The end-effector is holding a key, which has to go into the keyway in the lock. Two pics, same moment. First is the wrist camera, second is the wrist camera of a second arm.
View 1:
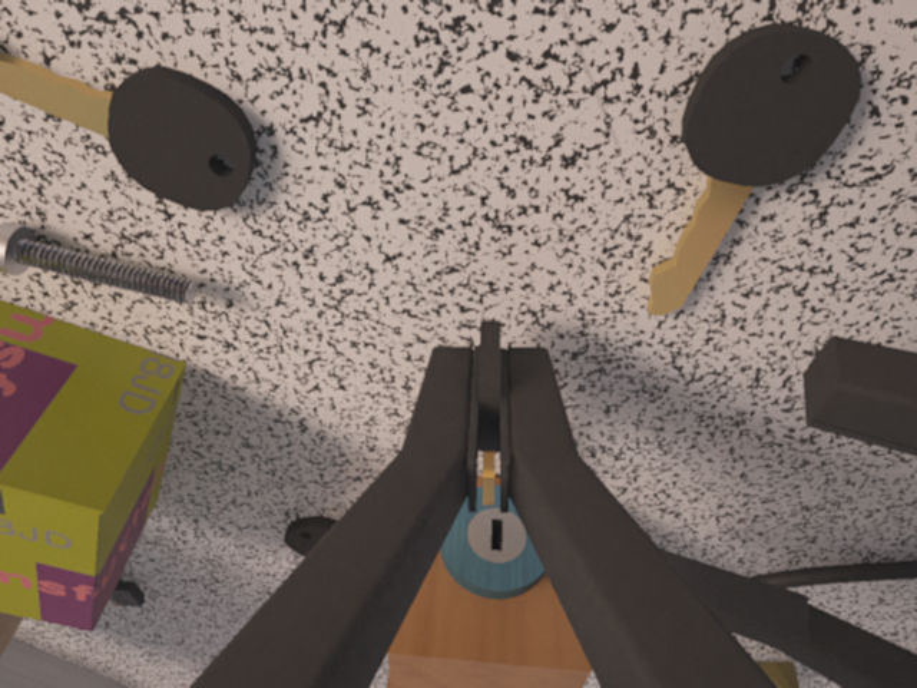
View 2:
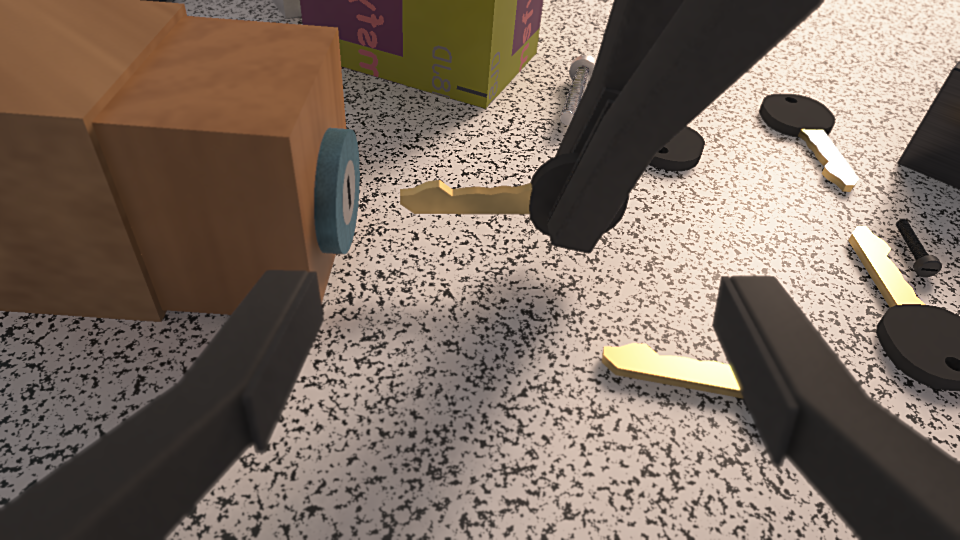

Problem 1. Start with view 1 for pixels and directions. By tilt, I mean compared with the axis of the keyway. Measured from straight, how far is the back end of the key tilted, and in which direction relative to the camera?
2.1°, toward the camera
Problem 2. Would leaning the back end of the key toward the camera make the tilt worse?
Yes
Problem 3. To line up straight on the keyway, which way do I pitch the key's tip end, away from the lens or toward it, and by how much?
Toward the lens, 2.1°
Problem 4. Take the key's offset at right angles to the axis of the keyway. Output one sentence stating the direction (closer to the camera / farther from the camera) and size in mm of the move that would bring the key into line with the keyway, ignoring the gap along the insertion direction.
Move it 2 mm closer to the camera.
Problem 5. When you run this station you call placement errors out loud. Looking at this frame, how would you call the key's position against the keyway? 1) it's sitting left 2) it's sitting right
1
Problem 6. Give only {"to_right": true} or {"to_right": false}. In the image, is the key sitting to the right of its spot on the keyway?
{"to_right": false}
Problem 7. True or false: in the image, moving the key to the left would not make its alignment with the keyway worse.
False
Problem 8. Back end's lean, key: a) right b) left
b
